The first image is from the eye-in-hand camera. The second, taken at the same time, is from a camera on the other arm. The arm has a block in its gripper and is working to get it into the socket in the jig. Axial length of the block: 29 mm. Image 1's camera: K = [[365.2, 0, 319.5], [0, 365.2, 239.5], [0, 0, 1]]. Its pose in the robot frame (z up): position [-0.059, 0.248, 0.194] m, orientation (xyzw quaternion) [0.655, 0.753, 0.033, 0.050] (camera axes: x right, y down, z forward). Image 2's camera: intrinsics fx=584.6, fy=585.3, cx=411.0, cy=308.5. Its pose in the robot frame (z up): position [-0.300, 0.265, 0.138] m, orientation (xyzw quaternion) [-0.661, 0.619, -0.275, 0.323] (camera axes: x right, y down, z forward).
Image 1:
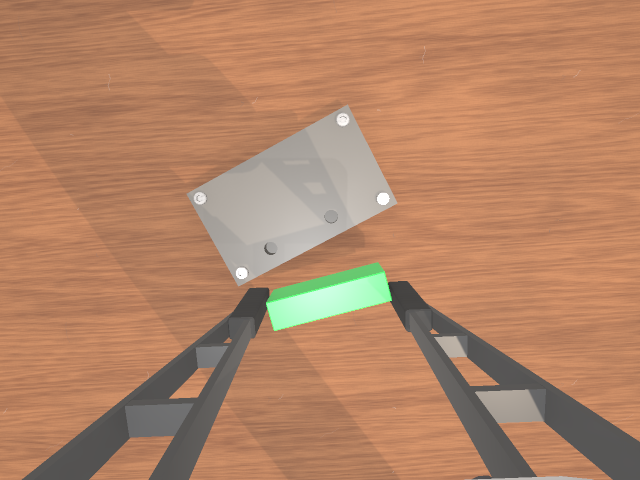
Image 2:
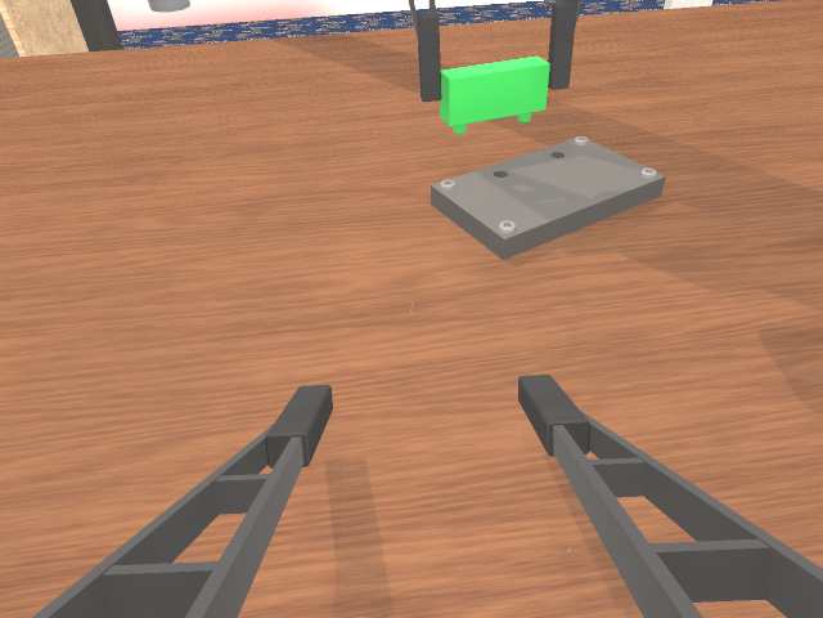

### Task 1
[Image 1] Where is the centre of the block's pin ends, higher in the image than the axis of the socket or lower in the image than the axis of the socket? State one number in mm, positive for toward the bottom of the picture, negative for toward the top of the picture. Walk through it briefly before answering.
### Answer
Leading end at [329, 285], socket at [300, 232]
Gap along the axis ≈ 9.2 mm
Pushed straight in, it lands at [329, 281]
Its miss has a component of 48.2 px toward the bottom of the picture
Scale that way ≈ 1.94 px/mm
Offset = 48.2 / 1.94 = 24.8 mm
Final answer: +24.8
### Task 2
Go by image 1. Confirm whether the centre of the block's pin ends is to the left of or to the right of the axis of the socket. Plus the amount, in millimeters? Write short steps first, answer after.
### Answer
Leading end at [329, 285], socket at [300, 232]
Gap along the axis ≈ 9.2 mm
Pushed straight in, it lands at [329, 281]
Its miss has a component of 28.3 px to the right
Scale that way ≈ 1.96 px/mm
Offset = 28.3 / 1.96 = 14.4 mm
Final answer: Right, 14.4 mm
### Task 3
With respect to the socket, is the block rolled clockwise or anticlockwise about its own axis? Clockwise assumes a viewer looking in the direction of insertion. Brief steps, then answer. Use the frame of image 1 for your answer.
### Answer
Across its leading end, its midline runs from [288, 295] to [369, 274]
Matched to the socket, that would run from [292, 304] to [366, 266]
So it's rolled about 12° clockwise
Final answer: Clockwise
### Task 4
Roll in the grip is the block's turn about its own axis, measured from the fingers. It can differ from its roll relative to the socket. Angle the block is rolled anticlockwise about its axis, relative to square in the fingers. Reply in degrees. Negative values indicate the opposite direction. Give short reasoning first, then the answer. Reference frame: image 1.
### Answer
Across its leading end, its midline runs from [288, 295] to [369, 274]
Square in the fingers, that would run from [287, 286] to [371, 283]
So it's rolled about 13° anticlockwise
Final answer: +13
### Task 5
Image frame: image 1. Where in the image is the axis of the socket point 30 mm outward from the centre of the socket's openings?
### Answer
[294, 239]
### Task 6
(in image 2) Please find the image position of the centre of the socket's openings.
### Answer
[529, 164]
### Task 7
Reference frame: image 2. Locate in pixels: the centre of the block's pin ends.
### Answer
[492, 126]
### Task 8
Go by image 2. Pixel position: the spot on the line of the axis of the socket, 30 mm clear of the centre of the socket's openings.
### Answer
[536, 101]
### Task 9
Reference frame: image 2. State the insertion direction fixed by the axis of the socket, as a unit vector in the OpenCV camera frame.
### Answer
[0.04, 0.77, 0.64]
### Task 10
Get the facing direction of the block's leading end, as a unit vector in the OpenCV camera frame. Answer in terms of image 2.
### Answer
[0.04, 0.77, 0.64]
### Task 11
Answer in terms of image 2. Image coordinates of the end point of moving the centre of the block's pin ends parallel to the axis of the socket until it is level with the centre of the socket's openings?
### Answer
[491, 144]
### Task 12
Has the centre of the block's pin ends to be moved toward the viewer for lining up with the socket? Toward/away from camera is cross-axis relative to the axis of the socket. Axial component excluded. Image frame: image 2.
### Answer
Yes
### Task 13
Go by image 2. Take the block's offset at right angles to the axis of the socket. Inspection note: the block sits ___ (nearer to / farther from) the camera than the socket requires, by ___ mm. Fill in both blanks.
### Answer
Farther from, 21.2 mm
